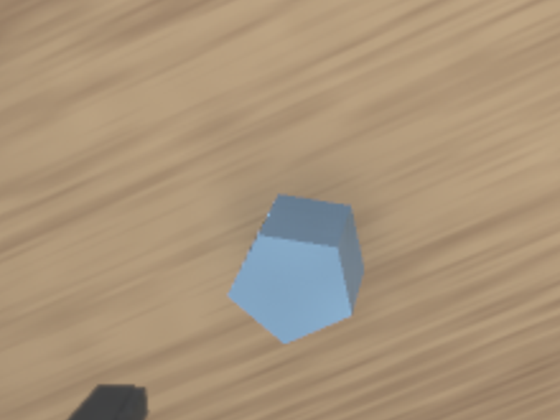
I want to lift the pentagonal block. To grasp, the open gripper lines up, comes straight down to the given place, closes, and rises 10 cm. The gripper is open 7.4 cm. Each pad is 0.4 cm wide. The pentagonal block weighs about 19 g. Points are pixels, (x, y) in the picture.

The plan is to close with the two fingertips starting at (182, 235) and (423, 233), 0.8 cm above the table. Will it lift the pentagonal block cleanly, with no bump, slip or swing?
Yes.
